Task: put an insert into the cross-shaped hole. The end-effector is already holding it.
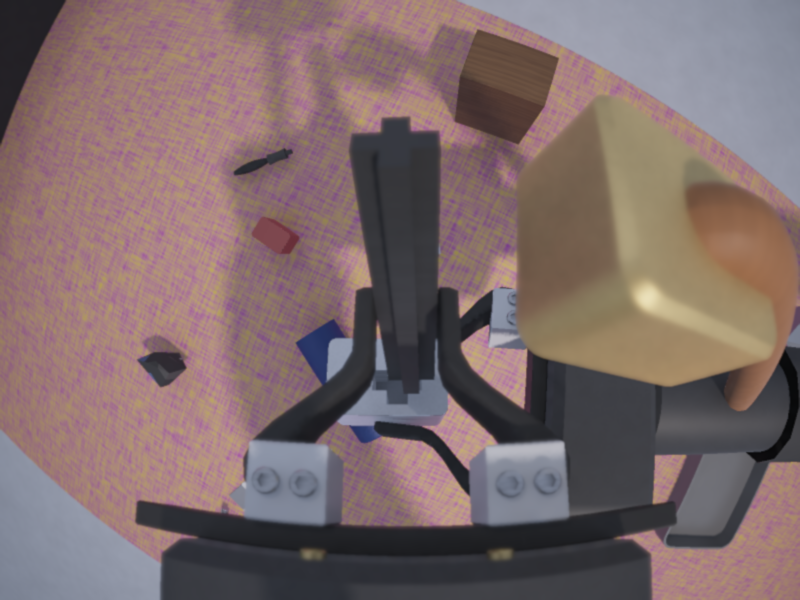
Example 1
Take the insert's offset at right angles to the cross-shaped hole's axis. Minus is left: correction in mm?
-5.1 mm
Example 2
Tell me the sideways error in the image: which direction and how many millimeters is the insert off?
Right, 5.1 mm
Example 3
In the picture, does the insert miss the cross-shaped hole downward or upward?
It misses upward in the picture.
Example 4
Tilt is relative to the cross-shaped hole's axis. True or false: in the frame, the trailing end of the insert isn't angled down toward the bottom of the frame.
True
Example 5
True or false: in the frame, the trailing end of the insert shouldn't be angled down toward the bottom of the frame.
False
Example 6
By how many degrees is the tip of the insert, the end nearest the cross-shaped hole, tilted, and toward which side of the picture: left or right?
2° to the right
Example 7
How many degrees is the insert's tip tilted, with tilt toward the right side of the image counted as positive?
2°
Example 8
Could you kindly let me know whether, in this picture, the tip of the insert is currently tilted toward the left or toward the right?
The tip is tilted toward the right.
